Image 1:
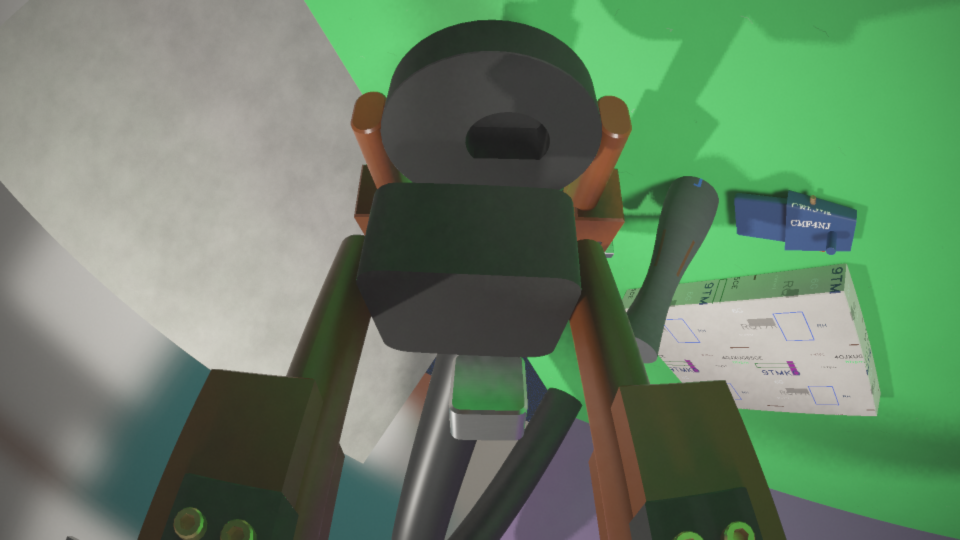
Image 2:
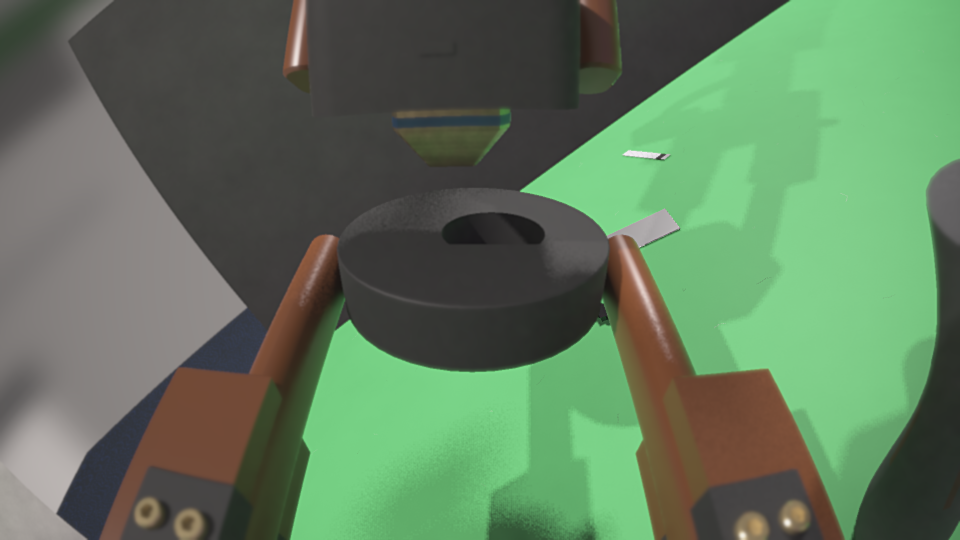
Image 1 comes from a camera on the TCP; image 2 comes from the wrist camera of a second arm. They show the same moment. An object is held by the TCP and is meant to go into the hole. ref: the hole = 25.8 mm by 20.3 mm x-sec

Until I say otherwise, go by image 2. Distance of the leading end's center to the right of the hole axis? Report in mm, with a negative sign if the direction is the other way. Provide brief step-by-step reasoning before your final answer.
Leading end at (452, 163), hole at (493, 231)
Gap along the axis ≈ 18.8 mm
Pushed straight in, it lands at (454, 240)
Its miss has a component of 39.0 px left
Scale that way ≈ 4.12 px/mm
Offset = 39.0 / 4.12 = 9.5 mm
Answer: -9.5
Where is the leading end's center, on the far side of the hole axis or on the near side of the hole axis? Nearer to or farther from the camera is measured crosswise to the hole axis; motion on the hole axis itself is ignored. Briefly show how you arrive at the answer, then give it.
Image 2: leading end at (452, 163), hole at (493, 231)
Image 1: leading end at (475, 201), hole at (507, 142)
Let g be the gap along the axis, d the offset away from image 2's camera, and s the offset to the right in image 2
s ≈ -9.5 mm
In image 2 it looks 15.0 mm out along the axis: 0.91 g + 0.41 d + 0.02 s = 15.0
In image 1 it looks 16.7 mm out along the axis: 0.73 g - 0.69 d + 0.03 s = 16.7
Solving: g = 18.8 mm, d = -4.7 mm
Answer: near side
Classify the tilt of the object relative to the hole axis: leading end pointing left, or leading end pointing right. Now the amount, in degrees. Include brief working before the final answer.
Leading end at (452, 163)
30 mm back along its center line: (448, 27)
If it were straight, that would be at (450, 27)
The difference has a component of 2.2 px left
At about 4.82 px/mm, that's 2.2 / 4.82 = 0.5 mm
Its rear end leans asin(0.5 / 30) = 1° that way, so its leading end points right
Answer: 1 degree right
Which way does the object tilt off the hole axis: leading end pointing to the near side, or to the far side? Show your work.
If it were straight, the object would be seen about 74° from end-on
It's seen about 78° from end-on
Its rear end leans 78 - 74 = 4° to the far side, so its leading end points to the near side
Answer: near side
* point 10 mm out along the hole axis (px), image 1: (508, 167)
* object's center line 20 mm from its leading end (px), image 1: (471, 260)
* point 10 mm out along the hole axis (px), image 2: (493, 193)
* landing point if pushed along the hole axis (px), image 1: (476, 153)
